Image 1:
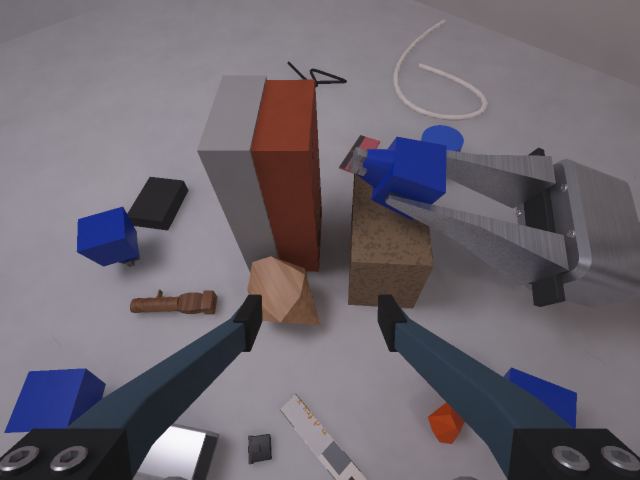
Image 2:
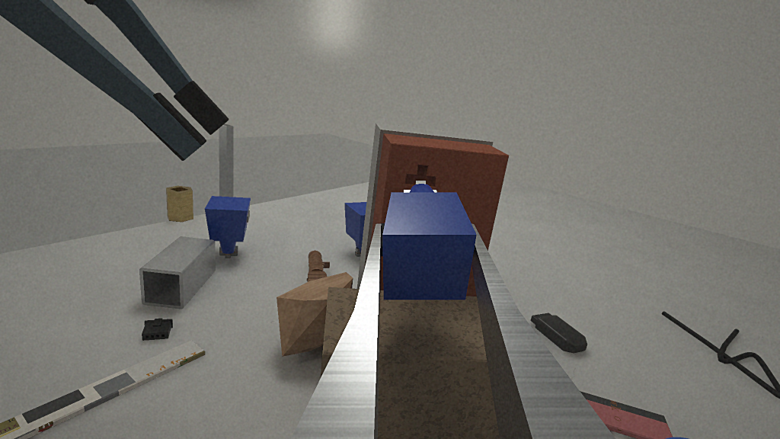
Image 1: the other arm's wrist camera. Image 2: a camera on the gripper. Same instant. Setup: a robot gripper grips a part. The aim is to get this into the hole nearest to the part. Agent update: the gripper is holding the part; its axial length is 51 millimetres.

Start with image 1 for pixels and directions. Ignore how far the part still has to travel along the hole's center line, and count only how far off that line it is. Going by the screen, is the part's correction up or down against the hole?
The correction is up on the screen.

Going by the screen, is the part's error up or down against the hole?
The error is down on the screen.

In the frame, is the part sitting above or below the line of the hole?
Below

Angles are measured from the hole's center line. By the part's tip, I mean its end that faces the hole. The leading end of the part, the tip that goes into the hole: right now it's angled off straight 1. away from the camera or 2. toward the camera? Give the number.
2

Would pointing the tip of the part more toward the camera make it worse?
Yes

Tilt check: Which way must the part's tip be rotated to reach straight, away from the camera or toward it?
The tip must be rotated 10° away from the camera.

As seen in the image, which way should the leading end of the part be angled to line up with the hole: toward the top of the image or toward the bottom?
bottom

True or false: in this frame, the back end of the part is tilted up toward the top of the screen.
False

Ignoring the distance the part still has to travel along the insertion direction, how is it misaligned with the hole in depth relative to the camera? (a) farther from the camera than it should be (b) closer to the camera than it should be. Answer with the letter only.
b
